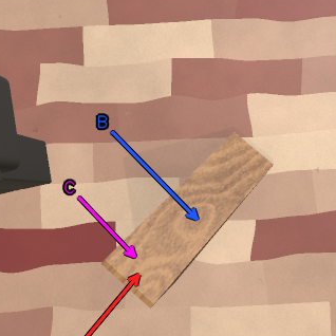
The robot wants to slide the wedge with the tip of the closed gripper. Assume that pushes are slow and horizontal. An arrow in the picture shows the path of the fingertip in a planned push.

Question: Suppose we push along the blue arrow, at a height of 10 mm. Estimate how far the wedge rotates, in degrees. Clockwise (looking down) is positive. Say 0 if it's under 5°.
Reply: 33
